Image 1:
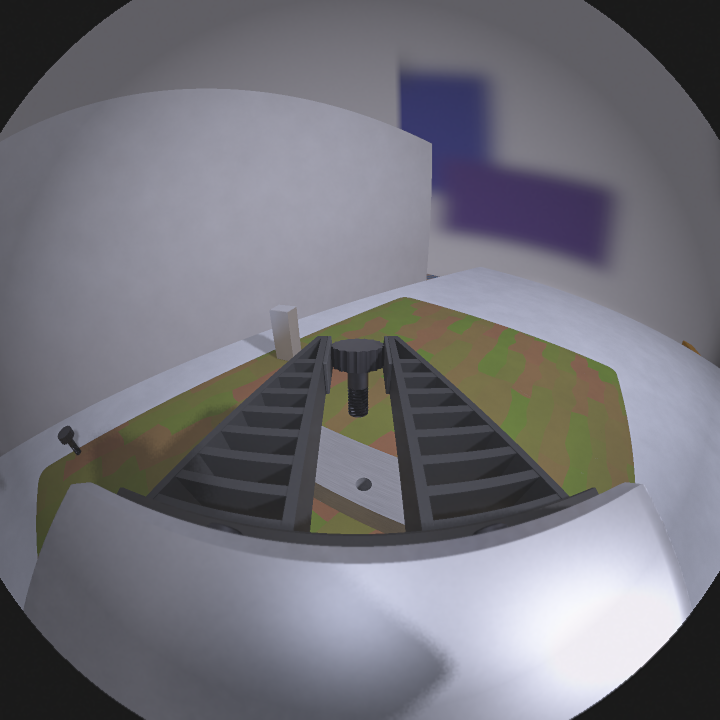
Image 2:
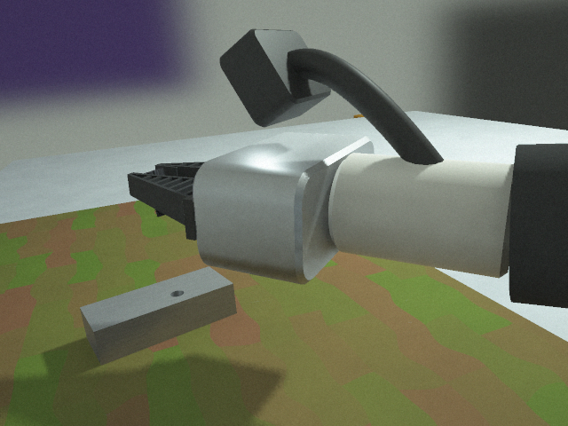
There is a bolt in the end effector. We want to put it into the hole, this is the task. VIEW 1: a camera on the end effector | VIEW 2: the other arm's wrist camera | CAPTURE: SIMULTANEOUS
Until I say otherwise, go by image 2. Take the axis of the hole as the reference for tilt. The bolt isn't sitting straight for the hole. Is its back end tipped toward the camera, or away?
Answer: Away
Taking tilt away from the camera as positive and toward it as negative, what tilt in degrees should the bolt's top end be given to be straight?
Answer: -9°
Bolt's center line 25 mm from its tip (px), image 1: [357, 351]
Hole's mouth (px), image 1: [363, 484]
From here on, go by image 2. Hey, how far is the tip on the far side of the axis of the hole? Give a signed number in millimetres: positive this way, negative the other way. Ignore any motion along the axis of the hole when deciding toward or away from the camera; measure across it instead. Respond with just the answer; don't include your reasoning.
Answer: -3.4
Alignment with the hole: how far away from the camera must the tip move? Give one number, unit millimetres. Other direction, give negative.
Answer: 3.4
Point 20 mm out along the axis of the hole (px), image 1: [364, 463]
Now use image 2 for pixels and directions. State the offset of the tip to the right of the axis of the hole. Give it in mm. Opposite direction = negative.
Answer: -0.7
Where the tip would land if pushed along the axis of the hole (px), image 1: [358, 487]
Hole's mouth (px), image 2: [177, 293]
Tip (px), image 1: [358, 413]
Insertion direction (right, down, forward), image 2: [0.08, 0.95, 0.30]
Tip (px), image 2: [163, 214]
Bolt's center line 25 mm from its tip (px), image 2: [149, 176]
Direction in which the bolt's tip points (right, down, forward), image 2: [0.29, 0.94, 0.19]
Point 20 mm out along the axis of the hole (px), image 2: [172, 266]
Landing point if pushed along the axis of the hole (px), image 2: [176, 296]
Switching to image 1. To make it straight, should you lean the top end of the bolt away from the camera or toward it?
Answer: toward
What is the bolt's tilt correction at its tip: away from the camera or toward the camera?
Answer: The tip needs 14° away from the camera.
